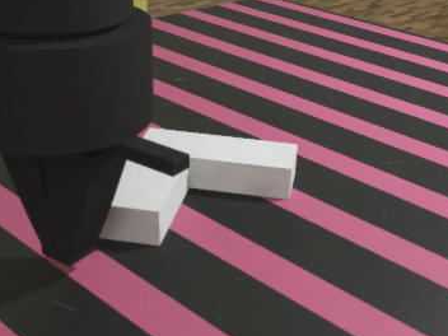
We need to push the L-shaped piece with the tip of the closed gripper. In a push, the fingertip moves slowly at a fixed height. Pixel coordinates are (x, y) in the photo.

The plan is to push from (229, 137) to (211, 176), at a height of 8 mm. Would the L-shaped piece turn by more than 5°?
Yes
